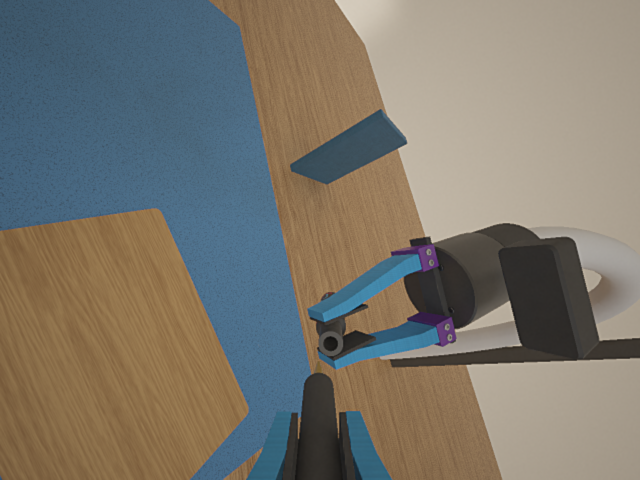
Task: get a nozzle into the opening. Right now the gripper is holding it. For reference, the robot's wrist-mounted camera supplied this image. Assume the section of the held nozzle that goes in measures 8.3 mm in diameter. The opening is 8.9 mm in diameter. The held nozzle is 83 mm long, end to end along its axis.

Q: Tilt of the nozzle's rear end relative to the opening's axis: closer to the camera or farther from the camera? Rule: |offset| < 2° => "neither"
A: neither
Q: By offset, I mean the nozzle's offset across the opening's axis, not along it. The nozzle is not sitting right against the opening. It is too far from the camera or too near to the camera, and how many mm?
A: Too far from the camera, by 12 mm.
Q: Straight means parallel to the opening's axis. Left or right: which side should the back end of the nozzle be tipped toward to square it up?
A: Left
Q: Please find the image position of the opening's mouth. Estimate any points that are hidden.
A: x=330, y=343
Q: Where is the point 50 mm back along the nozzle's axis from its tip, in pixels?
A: x=318, y=424
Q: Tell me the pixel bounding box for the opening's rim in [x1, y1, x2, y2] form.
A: [323, 336, 338, 351]
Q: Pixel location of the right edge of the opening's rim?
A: x=338, y=344
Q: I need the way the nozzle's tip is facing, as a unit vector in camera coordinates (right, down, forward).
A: [-0.01, -0.03, 1.00]
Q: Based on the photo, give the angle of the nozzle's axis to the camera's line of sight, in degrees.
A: 27°
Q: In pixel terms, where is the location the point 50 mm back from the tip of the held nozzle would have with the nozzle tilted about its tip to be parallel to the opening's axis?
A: x=311, y=422
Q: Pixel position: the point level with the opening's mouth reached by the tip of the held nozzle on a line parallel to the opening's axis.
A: x=318, y=362
